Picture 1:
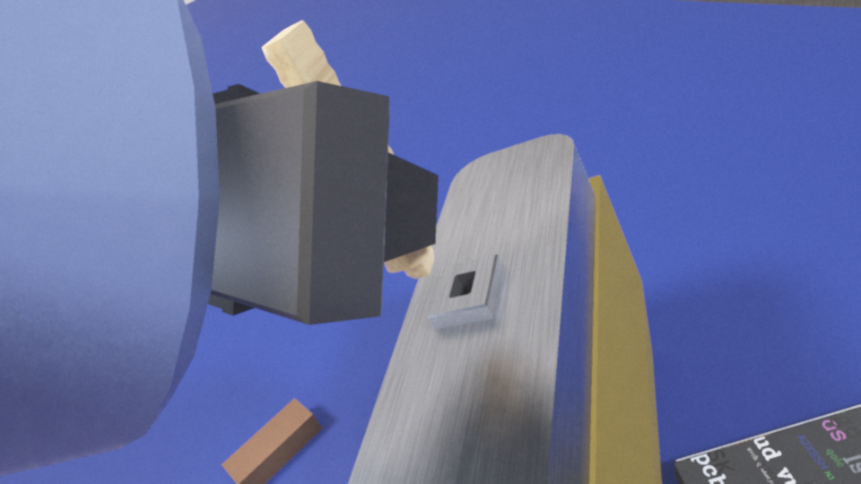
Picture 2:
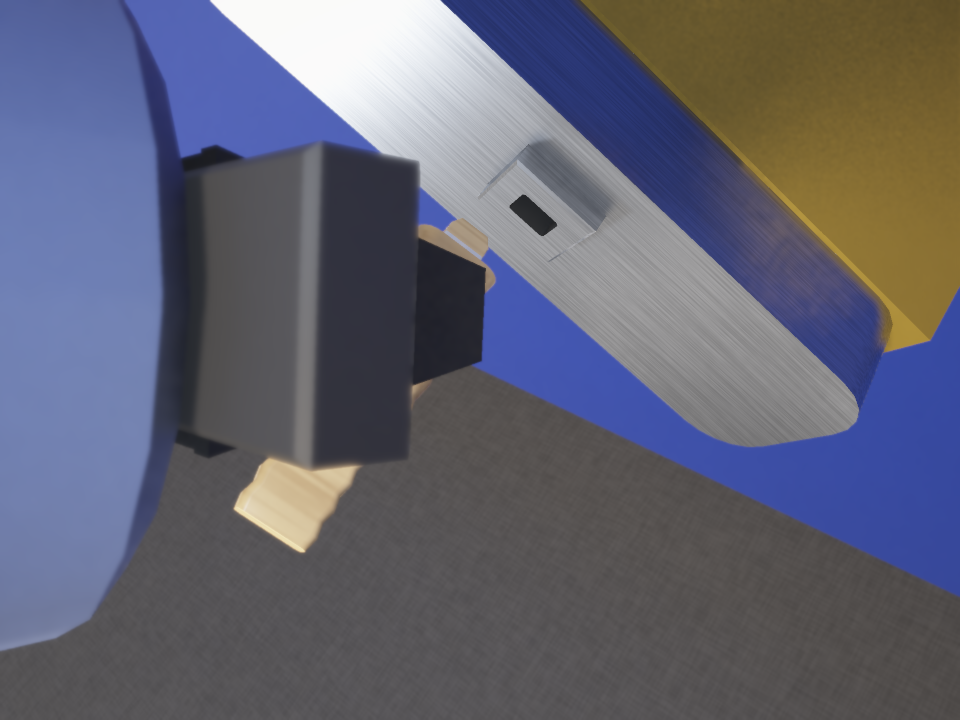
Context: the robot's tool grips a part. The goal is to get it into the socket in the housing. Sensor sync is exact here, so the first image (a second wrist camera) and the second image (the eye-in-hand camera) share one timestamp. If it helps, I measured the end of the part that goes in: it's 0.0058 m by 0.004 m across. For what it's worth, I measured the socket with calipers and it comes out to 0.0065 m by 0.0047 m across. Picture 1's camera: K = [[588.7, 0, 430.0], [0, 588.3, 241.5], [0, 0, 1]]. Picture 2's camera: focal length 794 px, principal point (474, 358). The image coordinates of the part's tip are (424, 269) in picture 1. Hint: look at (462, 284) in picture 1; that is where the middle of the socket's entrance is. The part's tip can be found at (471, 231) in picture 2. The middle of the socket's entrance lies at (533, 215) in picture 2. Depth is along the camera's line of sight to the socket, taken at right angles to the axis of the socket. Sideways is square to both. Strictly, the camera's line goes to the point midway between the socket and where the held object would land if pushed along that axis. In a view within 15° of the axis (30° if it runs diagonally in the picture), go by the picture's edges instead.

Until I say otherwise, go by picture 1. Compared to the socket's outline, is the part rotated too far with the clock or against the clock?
against
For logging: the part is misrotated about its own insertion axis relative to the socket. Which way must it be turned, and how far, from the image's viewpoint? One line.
clockwise 3.1 degrees
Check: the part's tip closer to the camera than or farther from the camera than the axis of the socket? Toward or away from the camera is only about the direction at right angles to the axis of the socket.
closer
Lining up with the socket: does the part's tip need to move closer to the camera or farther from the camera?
farther
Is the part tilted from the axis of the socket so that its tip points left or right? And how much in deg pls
left, 1.8 degrees
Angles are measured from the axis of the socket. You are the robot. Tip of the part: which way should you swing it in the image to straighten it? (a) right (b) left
a
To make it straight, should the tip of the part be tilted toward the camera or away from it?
The tip should be tilted 2.1° away from the camera.
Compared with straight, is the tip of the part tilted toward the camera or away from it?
The tip is tilted 2.1° toward the camera.
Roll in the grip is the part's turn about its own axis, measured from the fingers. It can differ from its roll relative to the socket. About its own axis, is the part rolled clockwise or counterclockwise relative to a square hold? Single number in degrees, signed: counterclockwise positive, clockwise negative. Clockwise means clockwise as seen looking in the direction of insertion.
28.0
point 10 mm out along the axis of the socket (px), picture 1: (438, 245)
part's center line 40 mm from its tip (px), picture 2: (295, 492)
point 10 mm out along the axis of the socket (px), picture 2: (496, 265)
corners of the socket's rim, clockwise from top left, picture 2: (508, 206), (523, 193), (558, 225), (541, 237)
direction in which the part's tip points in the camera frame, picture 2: [0.48, -0.77, 0.41]
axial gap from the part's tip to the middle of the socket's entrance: 9.7 mm
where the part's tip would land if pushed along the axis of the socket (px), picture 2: (508, 183)
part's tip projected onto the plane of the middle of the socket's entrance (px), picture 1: (449, 307)
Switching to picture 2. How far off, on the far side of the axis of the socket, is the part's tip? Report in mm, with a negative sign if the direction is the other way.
-2.4
